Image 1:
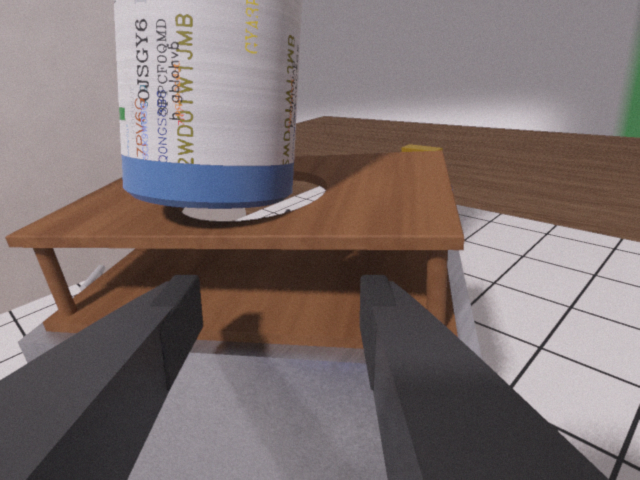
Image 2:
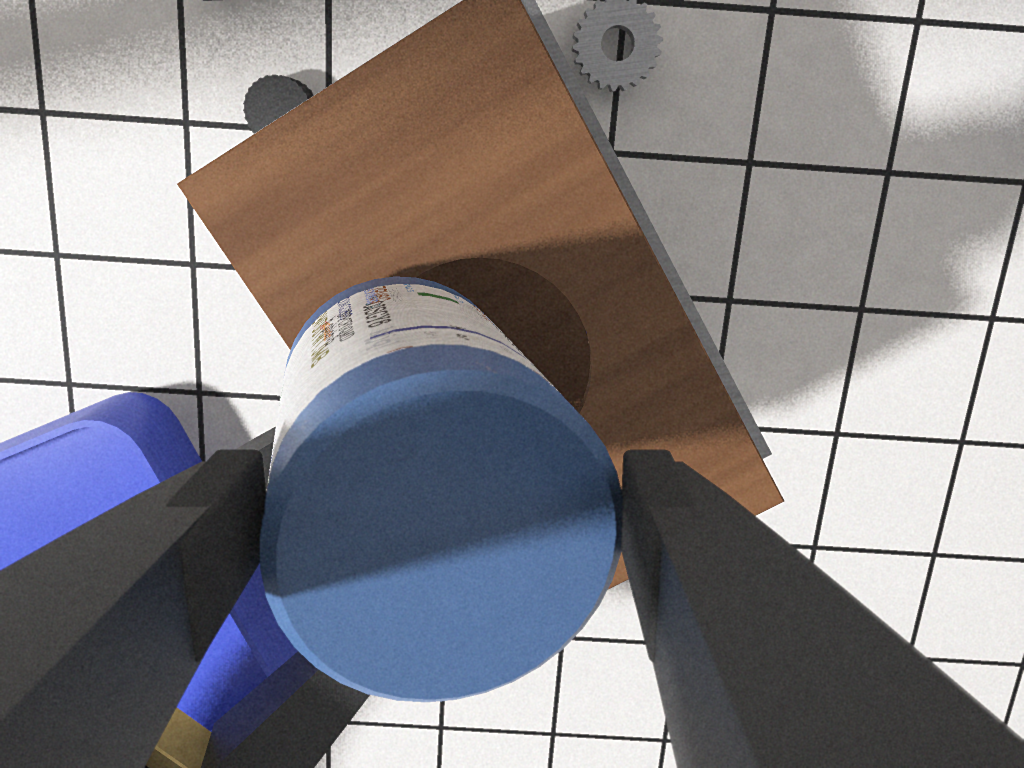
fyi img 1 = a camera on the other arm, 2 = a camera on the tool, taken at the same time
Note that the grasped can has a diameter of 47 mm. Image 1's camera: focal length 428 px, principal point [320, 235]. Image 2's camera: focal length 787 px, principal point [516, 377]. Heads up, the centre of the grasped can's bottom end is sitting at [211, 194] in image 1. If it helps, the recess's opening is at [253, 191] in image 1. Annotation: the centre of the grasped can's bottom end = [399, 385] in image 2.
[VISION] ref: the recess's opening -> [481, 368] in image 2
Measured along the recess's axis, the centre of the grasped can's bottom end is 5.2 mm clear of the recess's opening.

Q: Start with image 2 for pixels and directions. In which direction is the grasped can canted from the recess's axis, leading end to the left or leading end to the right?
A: Left
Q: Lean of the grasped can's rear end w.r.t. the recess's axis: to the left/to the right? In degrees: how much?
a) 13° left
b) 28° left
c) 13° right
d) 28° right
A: c
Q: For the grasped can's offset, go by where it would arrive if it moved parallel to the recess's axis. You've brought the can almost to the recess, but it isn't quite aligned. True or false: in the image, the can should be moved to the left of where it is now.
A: False
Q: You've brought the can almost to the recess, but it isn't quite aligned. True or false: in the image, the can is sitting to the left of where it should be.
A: True
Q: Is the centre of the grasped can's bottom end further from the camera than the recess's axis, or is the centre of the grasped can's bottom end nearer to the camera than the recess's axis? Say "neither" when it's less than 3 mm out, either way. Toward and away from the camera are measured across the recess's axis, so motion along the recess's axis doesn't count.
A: Further
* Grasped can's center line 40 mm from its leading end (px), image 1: [212, 46]
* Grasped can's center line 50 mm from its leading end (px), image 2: [430, 480]
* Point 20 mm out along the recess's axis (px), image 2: [476, 396]
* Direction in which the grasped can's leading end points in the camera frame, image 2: [-0.23, -0.28, 0.93]
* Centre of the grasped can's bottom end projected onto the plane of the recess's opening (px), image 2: [402, 378]
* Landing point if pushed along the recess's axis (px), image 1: [215, 210]
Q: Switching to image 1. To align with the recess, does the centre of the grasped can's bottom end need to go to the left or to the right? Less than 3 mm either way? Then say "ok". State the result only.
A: Right
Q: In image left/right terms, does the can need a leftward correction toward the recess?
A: No
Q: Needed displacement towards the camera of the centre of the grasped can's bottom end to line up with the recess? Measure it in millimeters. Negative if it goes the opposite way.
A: -12
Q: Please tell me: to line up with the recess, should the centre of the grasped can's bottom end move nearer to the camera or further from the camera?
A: Further
